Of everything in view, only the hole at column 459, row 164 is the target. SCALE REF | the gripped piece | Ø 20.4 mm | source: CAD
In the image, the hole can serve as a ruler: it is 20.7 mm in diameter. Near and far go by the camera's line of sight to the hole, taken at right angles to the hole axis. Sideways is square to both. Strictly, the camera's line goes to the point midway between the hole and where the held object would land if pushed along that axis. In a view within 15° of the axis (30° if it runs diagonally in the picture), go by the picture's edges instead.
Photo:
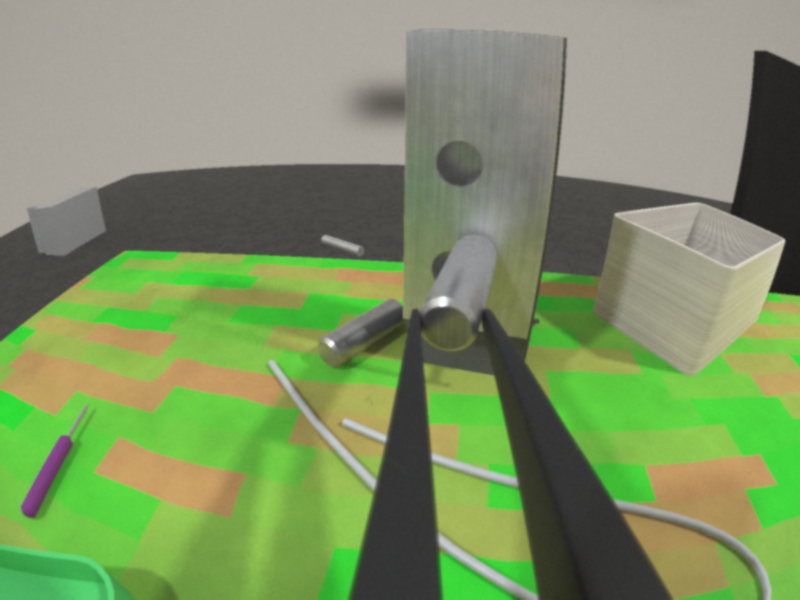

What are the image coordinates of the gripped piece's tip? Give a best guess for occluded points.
[475, 254]

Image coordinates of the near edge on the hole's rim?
[469, 143]

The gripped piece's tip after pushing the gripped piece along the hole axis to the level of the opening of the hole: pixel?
[475, 253]

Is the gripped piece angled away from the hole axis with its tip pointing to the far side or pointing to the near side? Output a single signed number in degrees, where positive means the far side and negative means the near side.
0

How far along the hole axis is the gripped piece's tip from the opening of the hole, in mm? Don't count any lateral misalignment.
Can't tell exactly when looking along the axis: roughly 0 to 17 mm. A side view would settle it.

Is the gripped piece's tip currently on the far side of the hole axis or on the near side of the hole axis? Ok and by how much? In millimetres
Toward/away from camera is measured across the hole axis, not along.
32.5 mm to the far side

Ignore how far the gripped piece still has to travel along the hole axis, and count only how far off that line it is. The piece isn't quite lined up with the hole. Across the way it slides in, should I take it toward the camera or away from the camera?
toward

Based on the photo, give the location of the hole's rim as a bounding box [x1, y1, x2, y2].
[435, 140, 482, 187]

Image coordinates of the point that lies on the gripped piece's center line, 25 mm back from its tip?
[466, 277]

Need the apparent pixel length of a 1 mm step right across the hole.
2.3

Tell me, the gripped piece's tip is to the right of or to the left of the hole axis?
Right

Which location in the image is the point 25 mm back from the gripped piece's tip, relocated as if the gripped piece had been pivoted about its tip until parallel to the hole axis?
[466, 277]
